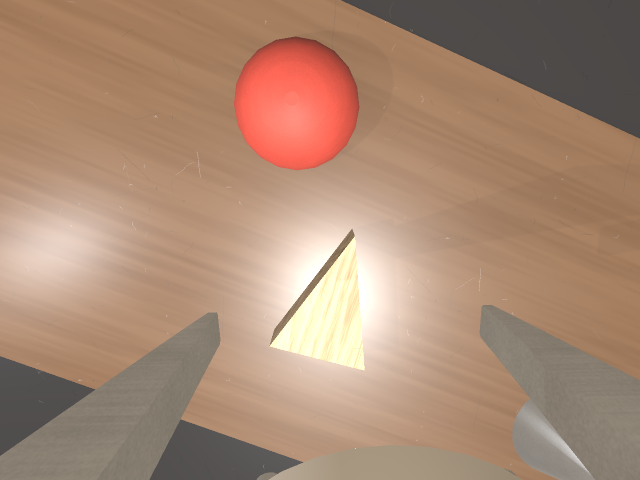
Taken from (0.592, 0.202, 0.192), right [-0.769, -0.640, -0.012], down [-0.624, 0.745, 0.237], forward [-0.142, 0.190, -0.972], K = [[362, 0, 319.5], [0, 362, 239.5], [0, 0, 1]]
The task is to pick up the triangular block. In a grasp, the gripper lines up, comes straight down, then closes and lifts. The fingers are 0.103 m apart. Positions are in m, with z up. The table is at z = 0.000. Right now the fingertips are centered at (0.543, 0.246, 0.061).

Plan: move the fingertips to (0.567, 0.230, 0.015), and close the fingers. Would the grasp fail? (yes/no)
no

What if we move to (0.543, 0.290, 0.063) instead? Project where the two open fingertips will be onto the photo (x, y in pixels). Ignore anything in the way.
(156, 401) and (405, 396)

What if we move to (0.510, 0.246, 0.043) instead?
(288, 350) and (515, 344)

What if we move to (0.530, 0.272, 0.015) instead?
(235, 333) and (427, 328)

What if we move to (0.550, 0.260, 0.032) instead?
(206, 309) and (422, 303)
